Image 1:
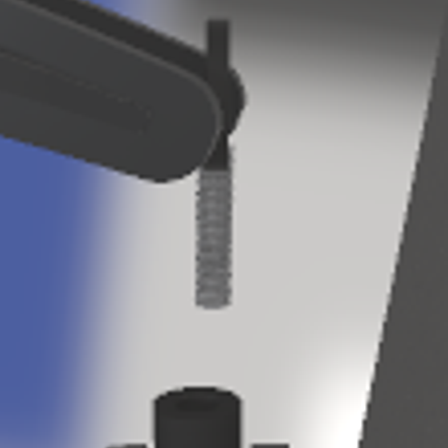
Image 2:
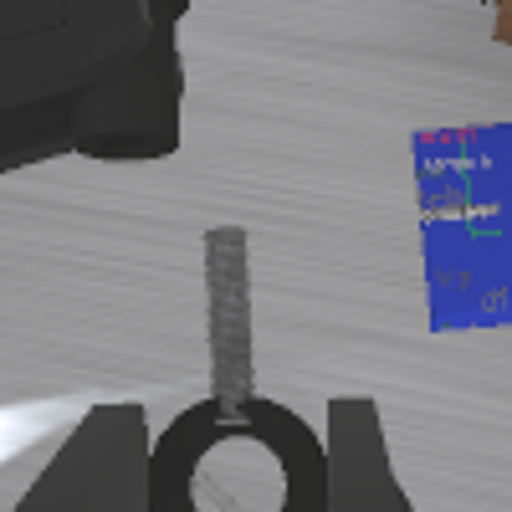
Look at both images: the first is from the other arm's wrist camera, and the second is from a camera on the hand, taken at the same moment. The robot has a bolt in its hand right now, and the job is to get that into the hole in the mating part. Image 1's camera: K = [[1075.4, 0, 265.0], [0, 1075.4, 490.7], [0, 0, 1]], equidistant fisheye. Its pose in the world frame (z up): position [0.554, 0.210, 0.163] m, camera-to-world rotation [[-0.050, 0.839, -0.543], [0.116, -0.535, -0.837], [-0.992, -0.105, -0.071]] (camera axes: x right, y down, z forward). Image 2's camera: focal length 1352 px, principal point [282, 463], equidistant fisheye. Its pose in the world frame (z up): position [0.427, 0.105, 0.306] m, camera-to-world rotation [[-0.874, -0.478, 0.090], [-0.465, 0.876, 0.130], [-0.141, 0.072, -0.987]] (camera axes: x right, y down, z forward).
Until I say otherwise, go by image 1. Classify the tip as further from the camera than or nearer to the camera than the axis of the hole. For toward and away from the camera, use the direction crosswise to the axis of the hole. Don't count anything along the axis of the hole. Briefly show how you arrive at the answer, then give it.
Image 1: tip at [212, 304], hole at [197, 402]
Image 2: tip at [225, 230], hole at [126, 146]
Let g be the gap along the axis, d the offset away from image 1's camera, and s the offset to the right in image 1
s ≈ 2.4 mm
In image 1 it looks 13.0 mm out along the axis: 0.93 g + 0.37 d = 13.0
In image 2 it looks 10.7 mm across the axis (right is positive): 0.96 d + 0.3 s = 10.7
Solving: g = 9.8 mm, d = 10.4 mm
Answer: Further
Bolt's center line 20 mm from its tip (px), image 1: [215, 155]
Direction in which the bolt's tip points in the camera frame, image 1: [-0.03, 0.90, 0.43]
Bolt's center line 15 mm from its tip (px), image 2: [231, 367]
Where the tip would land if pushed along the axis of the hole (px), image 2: [223, 143]
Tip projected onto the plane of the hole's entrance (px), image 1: [214, 373]

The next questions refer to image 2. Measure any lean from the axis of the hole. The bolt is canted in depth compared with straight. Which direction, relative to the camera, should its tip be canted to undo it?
Away from the camera
